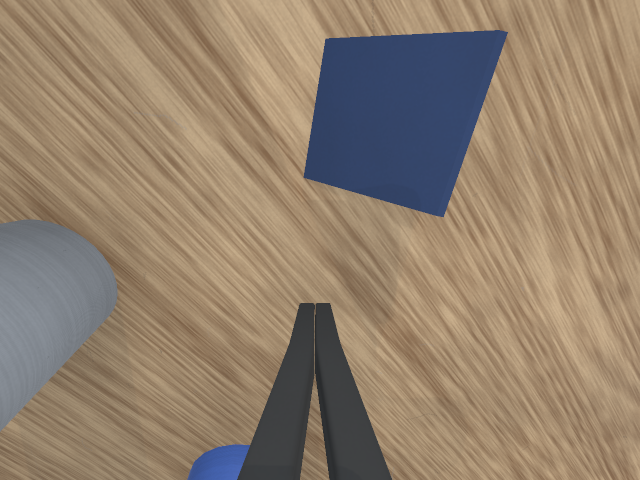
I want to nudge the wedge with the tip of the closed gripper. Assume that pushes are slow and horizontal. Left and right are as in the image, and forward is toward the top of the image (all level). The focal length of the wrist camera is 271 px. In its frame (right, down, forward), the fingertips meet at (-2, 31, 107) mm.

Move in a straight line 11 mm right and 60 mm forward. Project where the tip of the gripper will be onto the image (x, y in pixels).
(349, 160)

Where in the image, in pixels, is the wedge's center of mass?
(393, 127)

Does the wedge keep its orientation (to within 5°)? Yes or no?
No
